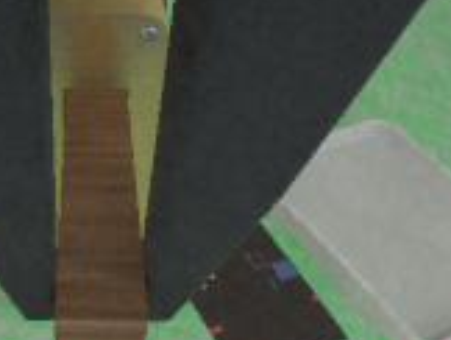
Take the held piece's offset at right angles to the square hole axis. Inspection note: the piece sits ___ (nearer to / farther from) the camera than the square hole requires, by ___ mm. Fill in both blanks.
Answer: Nearer to, 3.7 mm
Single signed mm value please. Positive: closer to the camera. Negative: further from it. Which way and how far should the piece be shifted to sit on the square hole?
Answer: -3.7
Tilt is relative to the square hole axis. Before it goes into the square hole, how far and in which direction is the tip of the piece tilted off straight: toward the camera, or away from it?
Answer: 5° away from the camera
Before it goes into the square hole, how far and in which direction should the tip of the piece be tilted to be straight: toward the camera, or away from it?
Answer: 5° toward the camera
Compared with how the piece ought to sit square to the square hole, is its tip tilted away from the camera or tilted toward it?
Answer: Away from the camera
